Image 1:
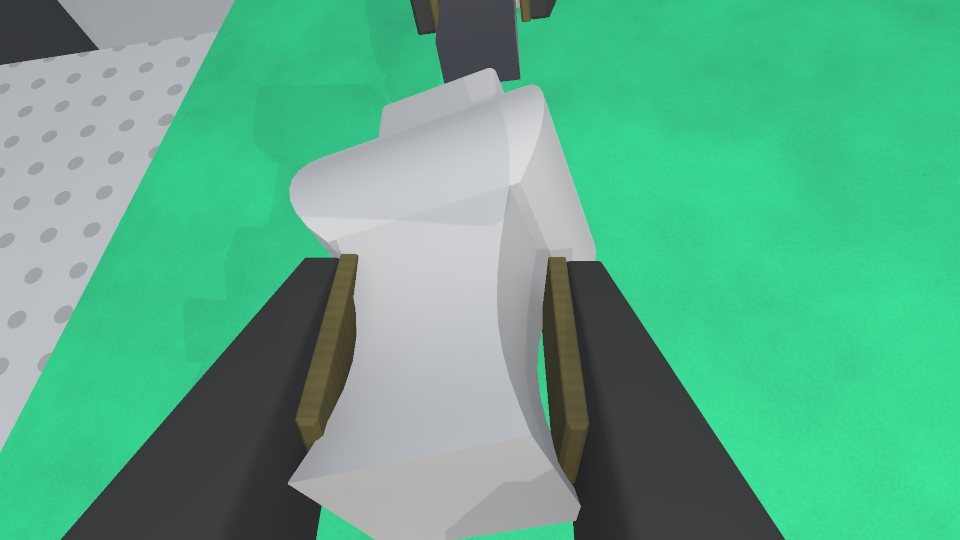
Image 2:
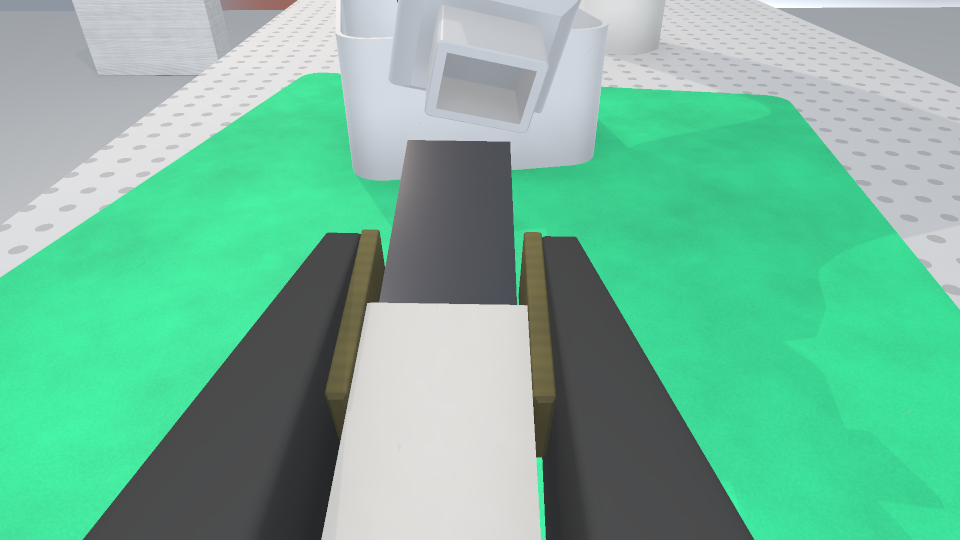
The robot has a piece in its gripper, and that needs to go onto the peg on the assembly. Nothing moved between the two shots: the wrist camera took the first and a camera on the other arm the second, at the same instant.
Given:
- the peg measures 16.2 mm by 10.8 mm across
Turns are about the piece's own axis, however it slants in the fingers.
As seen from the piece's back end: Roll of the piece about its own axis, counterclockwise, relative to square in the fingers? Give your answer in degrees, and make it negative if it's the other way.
+21.4

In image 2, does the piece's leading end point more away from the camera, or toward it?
Toward
